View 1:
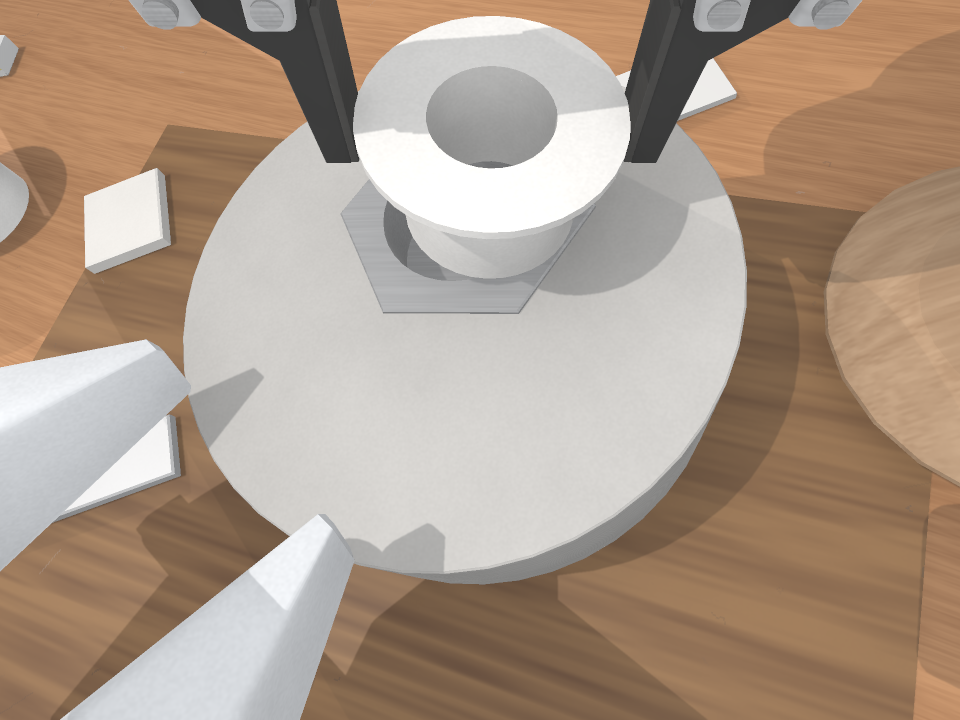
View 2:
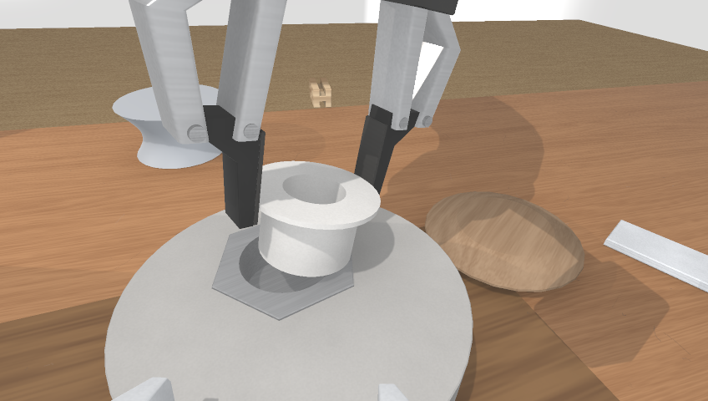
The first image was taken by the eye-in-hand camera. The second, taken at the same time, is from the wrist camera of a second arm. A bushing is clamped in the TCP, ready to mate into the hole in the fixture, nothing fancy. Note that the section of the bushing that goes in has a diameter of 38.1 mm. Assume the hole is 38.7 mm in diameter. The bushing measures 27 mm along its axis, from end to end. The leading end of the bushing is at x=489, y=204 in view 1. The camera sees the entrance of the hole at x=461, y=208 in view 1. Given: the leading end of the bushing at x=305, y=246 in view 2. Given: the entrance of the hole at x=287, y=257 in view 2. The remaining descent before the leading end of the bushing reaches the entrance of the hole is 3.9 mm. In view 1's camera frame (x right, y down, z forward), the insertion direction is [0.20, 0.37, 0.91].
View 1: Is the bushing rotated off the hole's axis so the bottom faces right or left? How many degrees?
Left, 11°

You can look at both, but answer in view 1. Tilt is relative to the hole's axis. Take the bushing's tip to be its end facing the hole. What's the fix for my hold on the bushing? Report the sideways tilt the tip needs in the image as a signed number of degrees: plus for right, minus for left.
11°

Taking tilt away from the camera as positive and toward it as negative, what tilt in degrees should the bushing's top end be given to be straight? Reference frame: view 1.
+3°

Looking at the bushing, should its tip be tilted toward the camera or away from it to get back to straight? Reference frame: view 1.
toward

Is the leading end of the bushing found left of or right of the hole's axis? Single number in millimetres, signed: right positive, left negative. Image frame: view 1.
6.3

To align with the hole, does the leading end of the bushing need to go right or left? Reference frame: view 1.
Left

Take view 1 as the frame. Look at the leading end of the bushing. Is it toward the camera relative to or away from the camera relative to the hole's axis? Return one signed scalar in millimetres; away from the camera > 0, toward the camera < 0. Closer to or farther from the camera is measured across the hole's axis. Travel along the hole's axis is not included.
-4.7

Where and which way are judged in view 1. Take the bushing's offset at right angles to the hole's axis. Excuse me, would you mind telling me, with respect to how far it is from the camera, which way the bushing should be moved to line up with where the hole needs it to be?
Farther from the camera
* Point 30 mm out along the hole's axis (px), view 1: x=427, y=115
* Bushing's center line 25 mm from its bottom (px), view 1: x=491, y=124
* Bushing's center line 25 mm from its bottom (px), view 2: x=314, y=193
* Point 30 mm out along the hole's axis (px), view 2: x=281, y=197
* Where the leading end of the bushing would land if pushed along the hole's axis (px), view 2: x=305, y=253
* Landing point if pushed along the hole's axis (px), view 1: x=492, y=214
